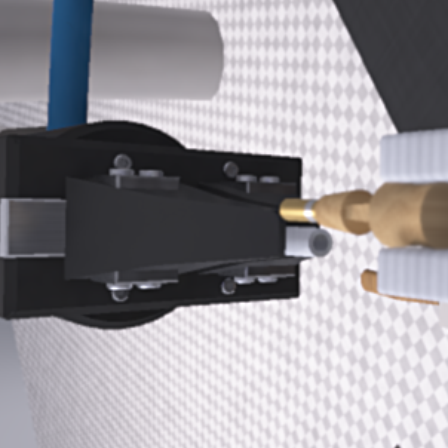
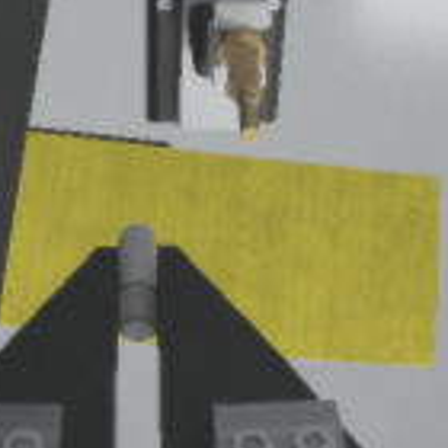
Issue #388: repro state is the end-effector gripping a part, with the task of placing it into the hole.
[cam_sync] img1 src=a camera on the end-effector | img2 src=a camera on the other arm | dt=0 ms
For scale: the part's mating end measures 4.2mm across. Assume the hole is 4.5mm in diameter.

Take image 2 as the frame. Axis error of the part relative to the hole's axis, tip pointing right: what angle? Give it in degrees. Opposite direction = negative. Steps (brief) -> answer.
Tip at [250, 135]
30 mm back along its center line: [243, 62]
If it were straight, that would be at [235, 60]
The difference has a component of 7.1 px right
At about 4.25 px/mm, that's 7.1 / 4.25 = 1.7 mm
Its rear end leans asin(1.7 / 30) = 3° that way, so its tip points left
=> -3
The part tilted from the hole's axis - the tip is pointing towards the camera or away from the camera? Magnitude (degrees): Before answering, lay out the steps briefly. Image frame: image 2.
Tip at [250, 135]
30 mm back along its center line: [243, 62]
If it were straight, that would be at [235, 60]
The difference has a component of 2.3 px away from the camera
At about 3.64 px/mm, that's 2.3 / 3.64 = 0.6 mm
Its rear end leans asin(0.6 / 30) = 1° that way, so its tip points towards the camera
=> towards, 1°
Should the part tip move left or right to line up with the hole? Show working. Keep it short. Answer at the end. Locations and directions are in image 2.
Tip at [250, 135], hole at [137, 237]
Gap along the axis ≈ 22.2 mm
Pushed straight in, it lands at [262, 205]
Its miss has a component of 127.8 px right
Scale that way ≈ 5.33 px/mm
Offset = 127.8 / 5.33 = 24.0 mm
=> left
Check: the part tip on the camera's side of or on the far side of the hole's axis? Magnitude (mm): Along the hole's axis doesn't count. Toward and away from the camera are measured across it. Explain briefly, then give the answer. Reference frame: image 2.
Image 2: tip at [250, 135], hole at [137, 237]
Image 1: tip at [289, 209], hole at [320, 243]
Let g be the gap along the axis, d the offset away from image 2's camera, and s the offset to the right in image 2
s ≈ 24.0 mm
In image 2 it looks 20.7 mm out along the axis: 0.68 g - 0.73 d + 0.08 s = 20.7
In image 1 it looks -6.1 mm across the axis (down is positive): 1.0 d - 0.04 s = -6.1
Solving: g = 22.1 mm, d = -5.1 mm
=> camera's side, 5.1 mm
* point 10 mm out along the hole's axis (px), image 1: [346, 244]
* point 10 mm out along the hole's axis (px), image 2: [137, 203]
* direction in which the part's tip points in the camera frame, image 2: [-0.07, 0.52, -0.85]
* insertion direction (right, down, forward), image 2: [-0.01, 0.53, -0.85]
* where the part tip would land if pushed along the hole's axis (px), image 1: [231, 208]
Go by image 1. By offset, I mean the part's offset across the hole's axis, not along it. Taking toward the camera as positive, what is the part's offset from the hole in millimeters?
23.5 mm
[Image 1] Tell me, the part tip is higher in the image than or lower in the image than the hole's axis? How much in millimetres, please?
higher, 6.9 mm
